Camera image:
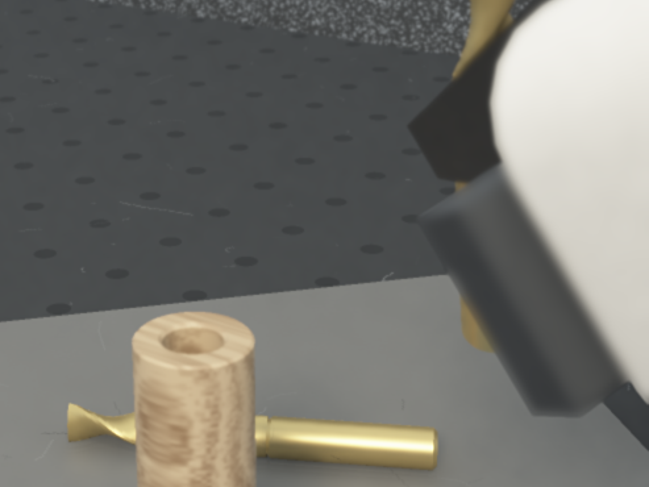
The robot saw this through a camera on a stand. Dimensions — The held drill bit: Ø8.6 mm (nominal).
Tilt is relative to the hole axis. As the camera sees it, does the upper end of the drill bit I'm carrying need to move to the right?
Yes
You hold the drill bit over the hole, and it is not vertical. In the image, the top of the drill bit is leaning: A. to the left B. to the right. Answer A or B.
A
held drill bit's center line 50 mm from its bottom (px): (489, 59)
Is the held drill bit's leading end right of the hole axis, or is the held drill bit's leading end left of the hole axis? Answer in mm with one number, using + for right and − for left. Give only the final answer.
42
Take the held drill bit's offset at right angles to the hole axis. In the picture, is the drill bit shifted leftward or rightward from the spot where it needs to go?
It's shifted rightward.
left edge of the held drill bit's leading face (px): (467, 331)
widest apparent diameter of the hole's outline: 62 px
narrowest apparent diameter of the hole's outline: 29 px
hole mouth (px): (193, 337)
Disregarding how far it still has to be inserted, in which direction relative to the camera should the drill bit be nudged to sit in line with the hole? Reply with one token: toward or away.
away
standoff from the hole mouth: 8 mm
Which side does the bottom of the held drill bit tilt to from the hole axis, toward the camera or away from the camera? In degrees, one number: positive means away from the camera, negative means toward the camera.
24.9
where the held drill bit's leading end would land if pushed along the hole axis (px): (491, 382)
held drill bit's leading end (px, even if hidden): (493, 331)
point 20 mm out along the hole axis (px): (190, 213)
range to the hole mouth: 22.8 cm
